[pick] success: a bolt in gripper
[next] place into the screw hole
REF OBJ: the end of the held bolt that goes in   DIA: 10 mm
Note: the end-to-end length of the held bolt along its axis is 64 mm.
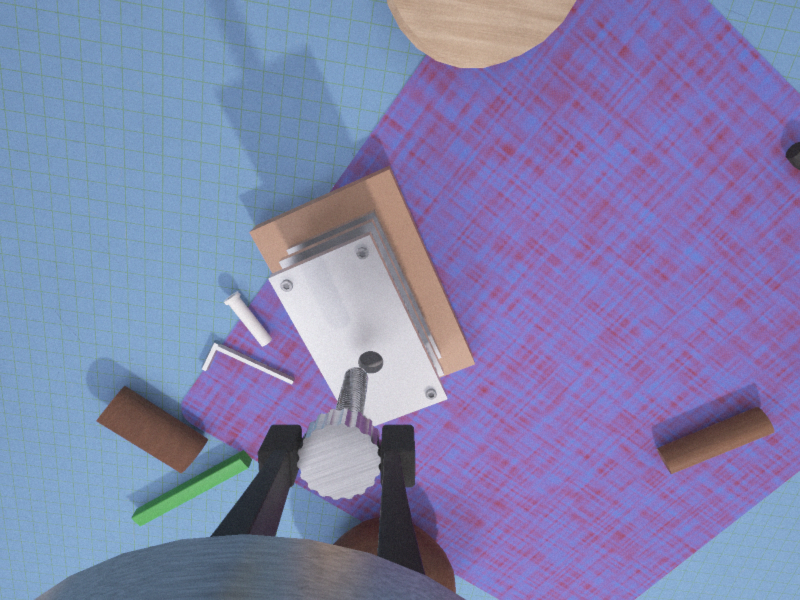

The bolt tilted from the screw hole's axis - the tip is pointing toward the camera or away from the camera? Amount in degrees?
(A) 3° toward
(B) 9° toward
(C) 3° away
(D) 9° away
D
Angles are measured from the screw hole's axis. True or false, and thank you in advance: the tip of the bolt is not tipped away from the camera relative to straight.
False
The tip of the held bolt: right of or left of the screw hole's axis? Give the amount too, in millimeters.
left, 5.1 mm
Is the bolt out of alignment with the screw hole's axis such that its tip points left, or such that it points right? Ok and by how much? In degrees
right, 1°
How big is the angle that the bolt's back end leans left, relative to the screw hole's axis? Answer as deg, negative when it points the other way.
1
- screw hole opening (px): [370, 362]
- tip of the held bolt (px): [356, 378]
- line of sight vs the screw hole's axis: 29°
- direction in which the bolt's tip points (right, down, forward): [0.00, -0.24, 0.97]
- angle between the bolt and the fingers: 0°
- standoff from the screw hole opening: 15.1 mm
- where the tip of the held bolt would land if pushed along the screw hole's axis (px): [358, 359]
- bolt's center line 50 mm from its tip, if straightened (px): [344, 460]
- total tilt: 9°
